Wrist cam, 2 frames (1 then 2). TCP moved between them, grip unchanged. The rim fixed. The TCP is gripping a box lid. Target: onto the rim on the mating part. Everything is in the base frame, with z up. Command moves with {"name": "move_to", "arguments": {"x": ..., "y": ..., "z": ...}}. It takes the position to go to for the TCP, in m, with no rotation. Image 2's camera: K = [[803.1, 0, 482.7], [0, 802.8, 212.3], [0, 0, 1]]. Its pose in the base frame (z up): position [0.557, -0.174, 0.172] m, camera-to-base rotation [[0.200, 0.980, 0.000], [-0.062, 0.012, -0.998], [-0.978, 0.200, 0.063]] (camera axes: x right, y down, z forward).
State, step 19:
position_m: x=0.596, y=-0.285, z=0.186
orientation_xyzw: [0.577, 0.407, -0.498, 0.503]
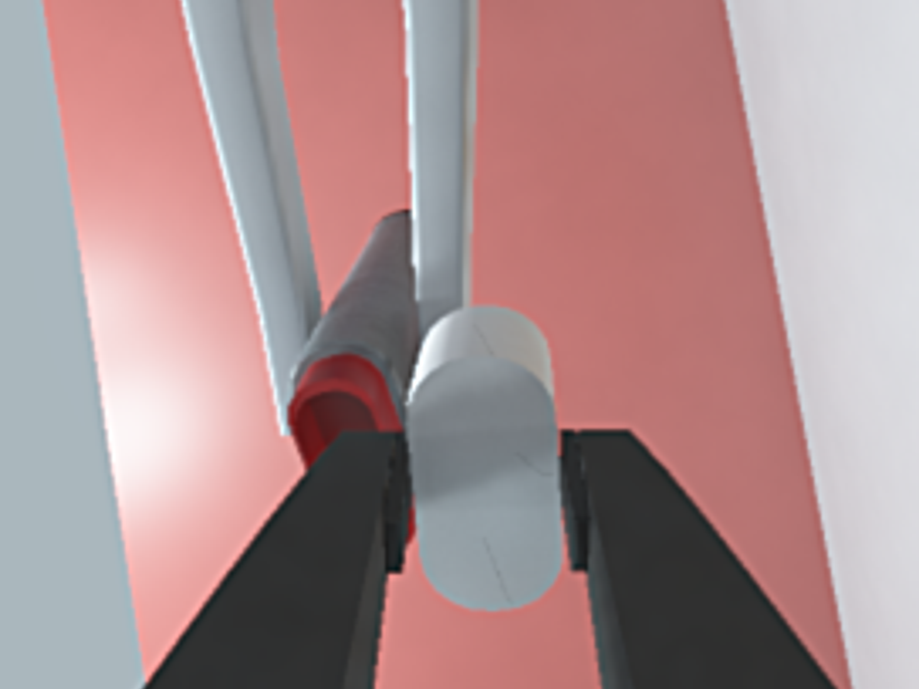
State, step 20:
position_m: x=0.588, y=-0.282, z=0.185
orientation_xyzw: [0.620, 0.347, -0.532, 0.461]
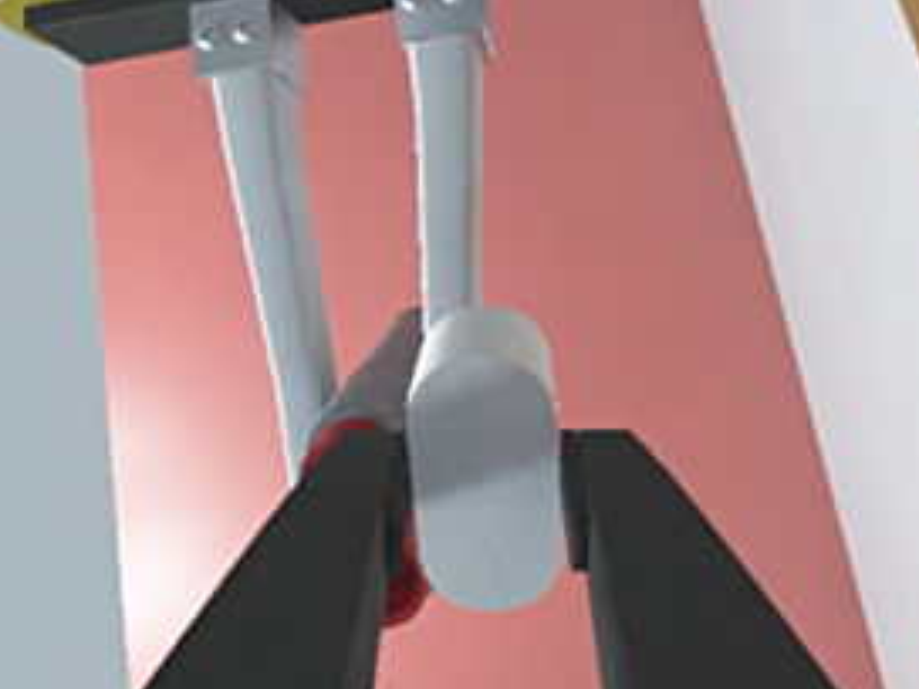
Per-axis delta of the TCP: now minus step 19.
x=-0.008, y=0.003, z=-0.001
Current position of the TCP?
x=0.588, y=-0.282, z=0.185
